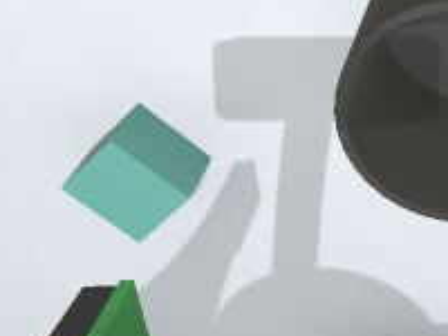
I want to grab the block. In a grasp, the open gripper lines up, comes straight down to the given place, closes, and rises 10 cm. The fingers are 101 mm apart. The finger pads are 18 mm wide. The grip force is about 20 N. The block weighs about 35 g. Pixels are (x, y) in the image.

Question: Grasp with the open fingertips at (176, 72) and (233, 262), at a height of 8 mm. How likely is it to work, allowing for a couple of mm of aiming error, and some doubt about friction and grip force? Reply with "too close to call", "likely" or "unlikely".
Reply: unlikely
